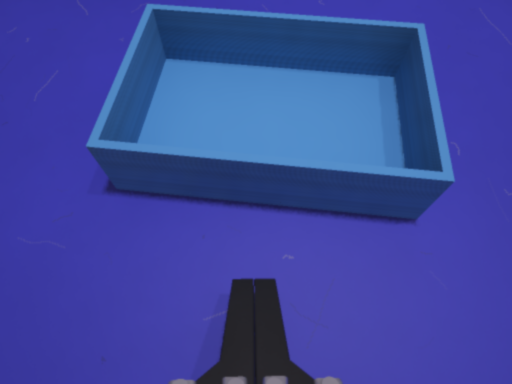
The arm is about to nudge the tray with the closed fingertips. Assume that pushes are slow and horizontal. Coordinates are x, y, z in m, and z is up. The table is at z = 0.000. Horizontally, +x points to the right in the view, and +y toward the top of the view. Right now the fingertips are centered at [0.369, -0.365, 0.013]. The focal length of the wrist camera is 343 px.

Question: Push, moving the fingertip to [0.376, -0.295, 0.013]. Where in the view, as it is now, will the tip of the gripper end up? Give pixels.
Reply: [268, 152]

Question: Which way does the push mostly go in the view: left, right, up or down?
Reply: up

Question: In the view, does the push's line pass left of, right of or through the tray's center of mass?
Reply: Through it

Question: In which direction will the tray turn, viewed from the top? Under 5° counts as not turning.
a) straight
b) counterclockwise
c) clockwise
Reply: a

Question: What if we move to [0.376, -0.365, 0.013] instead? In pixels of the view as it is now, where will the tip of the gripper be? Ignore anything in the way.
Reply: [271, 293]

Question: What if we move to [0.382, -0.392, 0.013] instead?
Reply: [289, 370]

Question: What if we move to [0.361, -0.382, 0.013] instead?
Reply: [233, 338]
